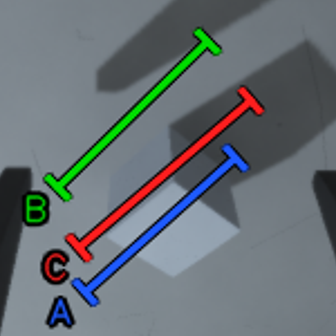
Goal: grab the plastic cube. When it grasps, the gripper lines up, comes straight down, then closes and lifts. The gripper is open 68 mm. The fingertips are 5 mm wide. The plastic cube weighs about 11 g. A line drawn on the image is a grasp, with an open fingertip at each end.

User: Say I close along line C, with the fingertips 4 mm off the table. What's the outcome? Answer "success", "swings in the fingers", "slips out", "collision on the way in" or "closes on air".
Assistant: success
